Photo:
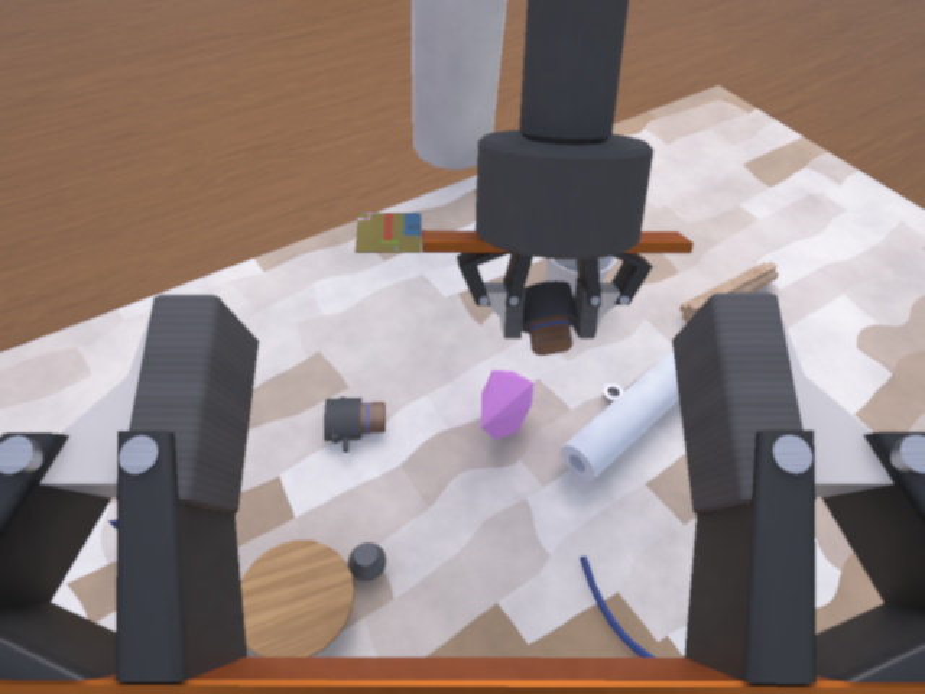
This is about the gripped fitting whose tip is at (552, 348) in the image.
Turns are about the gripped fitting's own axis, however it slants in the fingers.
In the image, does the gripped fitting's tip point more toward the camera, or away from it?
toward
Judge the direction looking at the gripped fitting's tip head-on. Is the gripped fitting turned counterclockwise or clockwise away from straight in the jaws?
counterclockwise
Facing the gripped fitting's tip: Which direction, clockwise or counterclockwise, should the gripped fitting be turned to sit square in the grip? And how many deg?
15.9° clockwise
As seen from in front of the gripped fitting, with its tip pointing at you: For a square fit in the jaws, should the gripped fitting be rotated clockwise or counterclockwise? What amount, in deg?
15.9° clockwise
